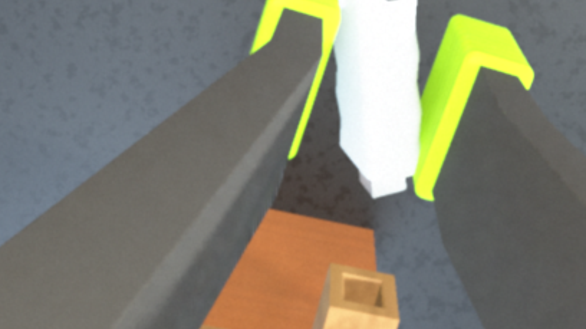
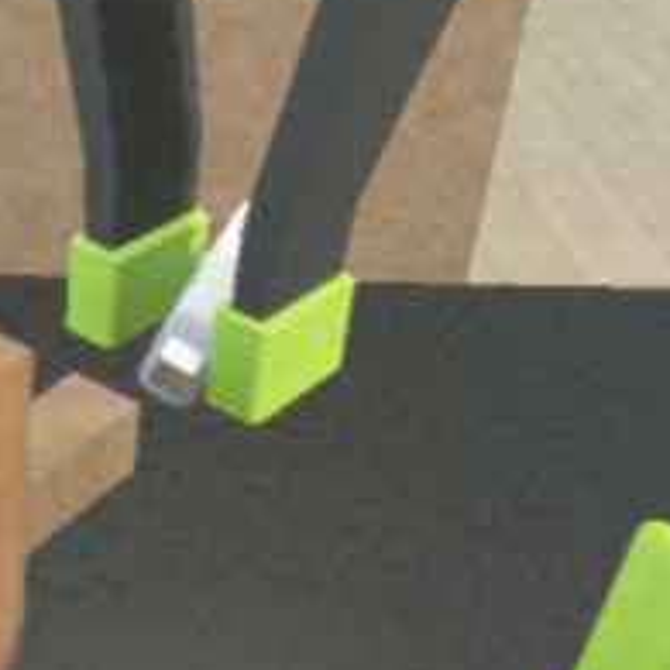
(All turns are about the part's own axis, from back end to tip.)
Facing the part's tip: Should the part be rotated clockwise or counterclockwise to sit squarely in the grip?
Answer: Counterclockwise
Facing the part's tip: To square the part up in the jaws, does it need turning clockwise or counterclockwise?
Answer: Counterclockwise
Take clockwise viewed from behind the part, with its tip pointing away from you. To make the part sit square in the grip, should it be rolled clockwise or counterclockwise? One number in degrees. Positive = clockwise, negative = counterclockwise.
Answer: +19.8
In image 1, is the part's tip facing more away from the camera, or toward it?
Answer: Away
